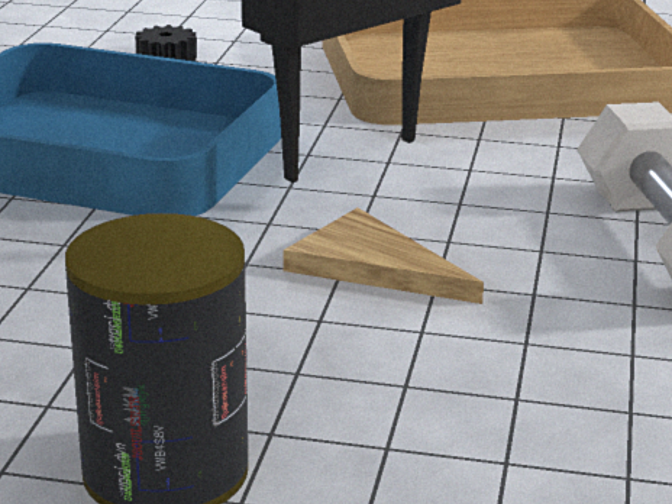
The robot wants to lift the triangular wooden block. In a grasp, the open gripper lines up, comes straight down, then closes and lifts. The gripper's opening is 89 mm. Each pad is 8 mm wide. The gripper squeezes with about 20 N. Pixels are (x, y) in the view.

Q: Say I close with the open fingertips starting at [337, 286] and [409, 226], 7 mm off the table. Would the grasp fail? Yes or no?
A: No
